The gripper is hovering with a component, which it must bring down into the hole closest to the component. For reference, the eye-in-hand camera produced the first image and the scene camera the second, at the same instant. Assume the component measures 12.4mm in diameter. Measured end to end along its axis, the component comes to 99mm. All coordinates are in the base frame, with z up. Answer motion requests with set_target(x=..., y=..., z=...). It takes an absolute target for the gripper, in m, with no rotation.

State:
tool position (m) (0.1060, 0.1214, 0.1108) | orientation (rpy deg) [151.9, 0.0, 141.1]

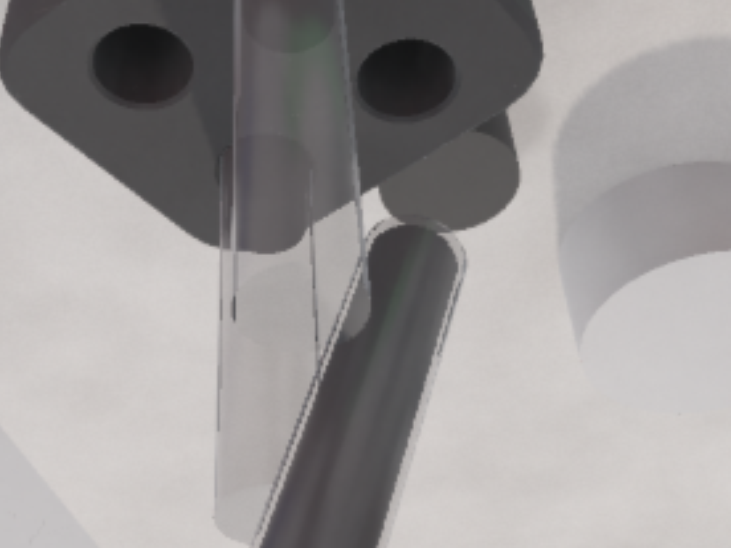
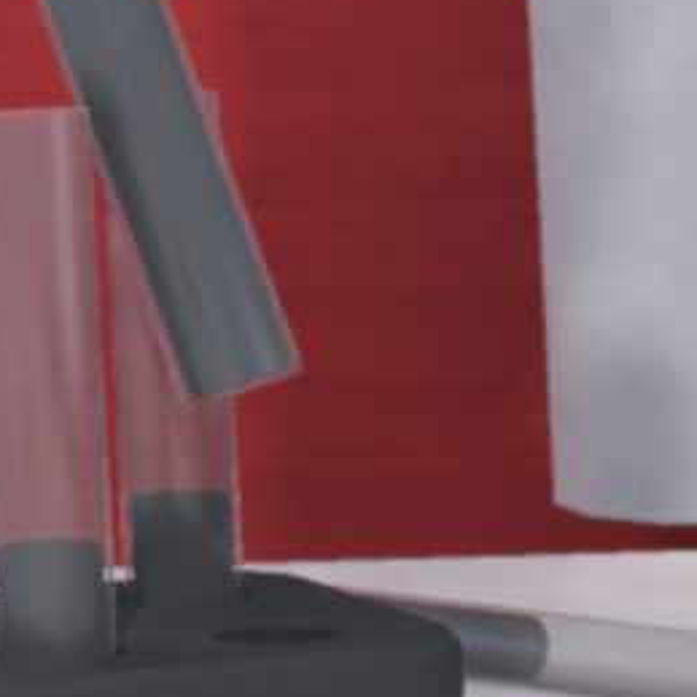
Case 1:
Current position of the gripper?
(0.1060, 0.1214, 0.1108)
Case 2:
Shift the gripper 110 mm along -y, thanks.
set_target(x=0.1060, y=0.0114, z=0.1108)
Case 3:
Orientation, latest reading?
[151.9, 0.0, 141.1]
